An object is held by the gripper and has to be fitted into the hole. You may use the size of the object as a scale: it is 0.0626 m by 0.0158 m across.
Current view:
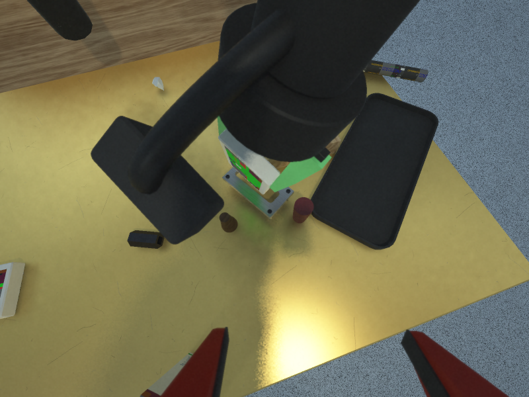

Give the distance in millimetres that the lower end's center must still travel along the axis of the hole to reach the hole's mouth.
Can't tell exactly at this size: about 5 to 33 mm. A closer look would settle it.
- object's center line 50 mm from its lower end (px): (249, 165)
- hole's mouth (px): (256, 183)

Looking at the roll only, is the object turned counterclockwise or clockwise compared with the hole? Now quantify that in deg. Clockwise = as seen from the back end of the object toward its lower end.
clockwise, 1.0 degrees

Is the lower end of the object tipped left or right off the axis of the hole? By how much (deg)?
left, 2.3 degrees

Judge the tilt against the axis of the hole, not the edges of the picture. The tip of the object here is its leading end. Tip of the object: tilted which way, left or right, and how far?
2.3° to the left
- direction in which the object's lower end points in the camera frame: [-0.07, 0.07, 1.00]
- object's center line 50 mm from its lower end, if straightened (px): (245, 152)
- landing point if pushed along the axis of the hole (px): (250, 177)

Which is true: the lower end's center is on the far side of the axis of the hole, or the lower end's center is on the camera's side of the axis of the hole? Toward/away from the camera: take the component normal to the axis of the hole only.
far side

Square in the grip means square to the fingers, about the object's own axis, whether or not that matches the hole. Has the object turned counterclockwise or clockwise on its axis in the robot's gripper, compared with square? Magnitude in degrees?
0.0 degrees

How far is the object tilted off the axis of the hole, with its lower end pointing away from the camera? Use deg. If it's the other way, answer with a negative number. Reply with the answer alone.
18.4
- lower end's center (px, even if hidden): (249, 174)
